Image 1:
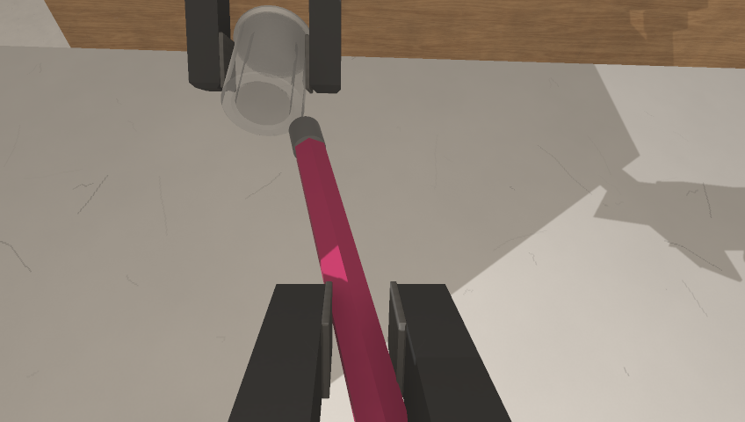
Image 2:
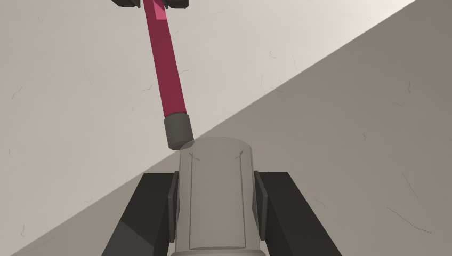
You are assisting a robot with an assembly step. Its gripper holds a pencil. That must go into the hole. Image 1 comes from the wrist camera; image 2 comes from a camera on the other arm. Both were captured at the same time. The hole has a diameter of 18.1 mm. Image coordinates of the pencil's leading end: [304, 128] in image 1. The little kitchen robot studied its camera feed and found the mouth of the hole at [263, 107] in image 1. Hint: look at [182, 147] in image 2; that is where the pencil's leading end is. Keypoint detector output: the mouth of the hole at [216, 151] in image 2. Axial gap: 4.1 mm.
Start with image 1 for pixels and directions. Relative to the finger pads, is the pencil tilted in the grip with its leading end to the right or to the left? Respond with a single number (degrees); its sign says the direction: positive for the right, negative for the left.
-12
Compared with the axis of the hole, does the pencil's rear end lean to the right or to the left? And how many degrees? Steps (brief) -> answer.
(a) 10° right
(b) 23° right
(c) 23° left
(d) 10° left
Leading end at [304, 128]
50 mm back along its center line: [332, 236]
If it were straight, that would be at [292, 259]
The difference has a component of 34.5 px to the right
At about 3.88 px/mm, that's 34.5 / 3.88 = 8.9 mm
Its rear end leans asin(8.9 / 50) = 10° that way, so its leading end points to the left
Answer: a
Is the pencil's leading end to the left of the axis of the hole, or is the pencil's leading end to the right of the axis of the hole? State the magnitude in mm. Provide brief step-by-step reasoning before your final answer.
Leading end at [304, 128], hole at [263, 107]
Gap along the axis ≈ 4.1 mm
Pushed straight in, it lands at [304, 119]
Its miss has a component of 43.1 px to the right
Scale that way ≈ 3.08 px/mm
Offset = 43.1 / 3.08 = 14.0 mm
Answer: right, 14.0 mm
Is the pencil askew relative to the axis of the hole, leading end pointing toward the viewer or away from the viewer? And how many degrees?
away, 12°
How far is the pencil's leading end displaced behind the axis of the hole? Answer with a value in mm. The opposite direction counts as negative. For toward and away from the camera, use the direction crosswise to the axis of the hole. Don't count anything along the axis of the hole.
2.4
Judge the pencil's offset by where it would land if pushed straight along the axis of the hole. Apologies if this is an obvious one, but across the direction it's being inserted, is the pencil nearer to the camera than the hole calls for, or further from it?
further
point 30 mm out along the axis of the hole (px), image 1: [250, 176]
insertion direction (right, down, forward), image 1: [-0.02, -0.80, 0.60]
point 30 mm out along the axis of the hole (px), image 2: [215, 85]
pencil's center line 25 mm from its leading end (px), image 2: [171, 90]
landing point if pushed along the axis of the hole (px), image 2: [181, 156]
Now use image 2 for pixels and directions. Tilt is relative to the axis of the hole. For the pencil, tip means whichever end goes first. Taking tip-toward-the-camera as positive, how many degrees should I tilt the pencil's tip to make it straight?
9 degrees
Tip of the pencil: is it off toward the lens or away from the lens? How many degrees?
Away from the lens, 9°
